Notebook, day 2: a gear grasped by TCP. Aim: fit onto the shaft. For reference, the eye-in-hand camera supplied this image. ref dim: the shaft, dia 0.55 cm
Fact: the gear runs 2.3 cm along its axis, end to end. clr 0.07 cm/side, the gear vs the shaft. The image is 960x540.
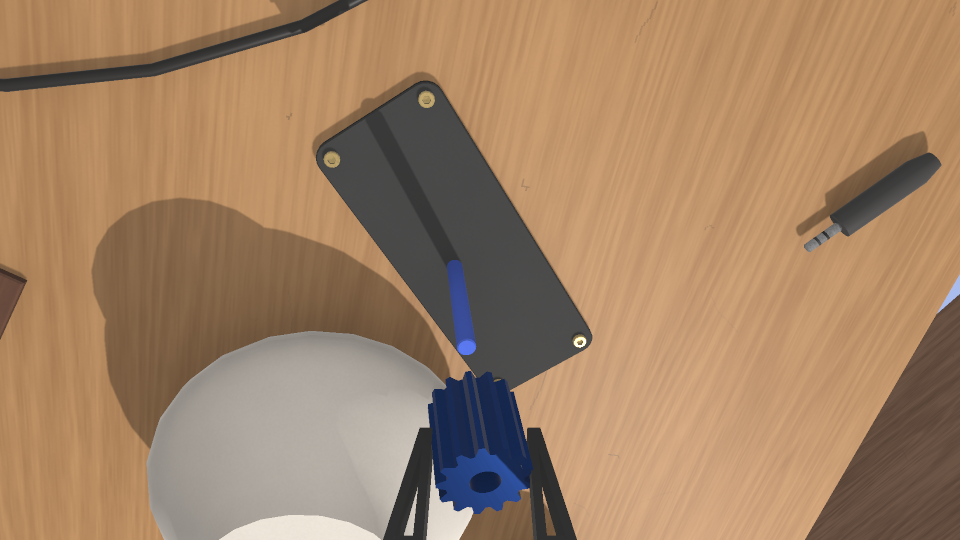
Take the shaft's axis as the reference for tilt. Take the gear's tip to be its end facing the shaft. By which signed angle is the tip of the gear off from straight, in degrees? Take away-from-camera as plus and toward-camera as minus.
-8°

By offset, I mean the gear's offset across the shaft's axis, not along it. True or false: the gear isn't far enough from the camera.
True

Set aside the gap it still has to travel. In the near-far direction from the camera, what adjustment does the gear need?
Move it farther from the camera.

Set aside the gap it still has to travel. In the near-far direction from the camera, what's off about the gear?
It's too near the camera.

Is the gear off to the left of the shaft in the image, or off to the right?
It's off to the left.
